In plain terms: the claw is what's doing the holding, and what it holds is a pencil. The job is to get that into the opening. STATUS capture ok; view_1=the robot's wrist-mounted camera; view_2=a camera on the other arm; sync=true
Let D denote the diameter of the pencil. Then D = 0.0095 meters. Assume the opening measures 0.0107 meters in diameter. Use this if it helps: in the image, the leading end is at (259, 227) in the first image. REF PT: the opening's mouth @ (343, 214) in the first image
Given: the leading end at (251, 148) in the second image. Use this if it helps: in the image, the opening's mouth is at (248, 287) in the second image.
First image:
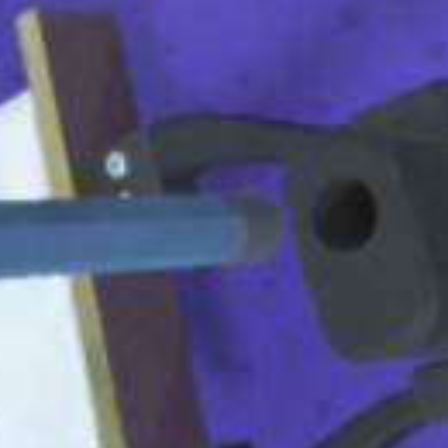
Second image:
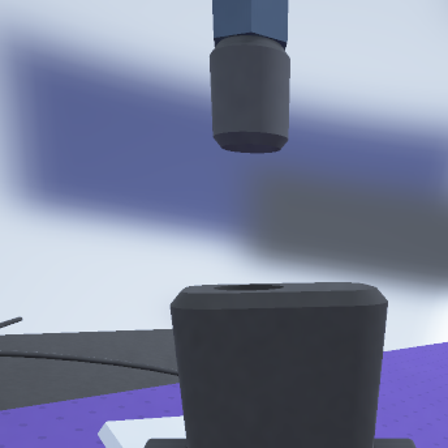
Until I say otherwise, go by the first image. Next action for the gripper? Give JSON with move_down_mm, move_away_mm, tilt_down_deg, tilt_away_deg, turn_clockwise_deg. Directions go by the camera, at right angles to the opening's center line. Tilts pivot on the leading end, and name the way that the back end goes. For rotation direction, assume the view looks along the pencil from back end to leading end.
{"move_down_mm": -1.9, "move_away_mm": -2.3, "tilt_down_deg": -2, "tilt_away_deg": -1, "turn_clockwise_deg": 0}
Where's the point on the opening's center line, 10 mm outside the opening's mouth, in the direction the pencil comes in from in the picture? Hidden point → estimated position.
(301, 213)
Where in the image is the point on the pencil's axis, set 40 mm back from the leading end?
(48, 237)
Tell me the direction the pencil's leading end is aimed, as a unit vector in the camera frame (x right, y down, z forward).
[0.77, -0.04, 0.64]
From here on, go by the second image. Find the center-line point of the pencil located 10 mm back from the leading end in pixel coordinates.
(250, 40)
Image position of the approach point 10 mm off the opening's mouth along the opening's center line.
(245, 209)
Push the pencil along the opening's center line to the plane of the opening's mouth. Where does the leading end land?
(255, 288)
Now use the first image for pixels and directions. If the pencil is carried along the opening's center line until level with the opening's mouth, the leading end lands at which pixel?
(329, 227)
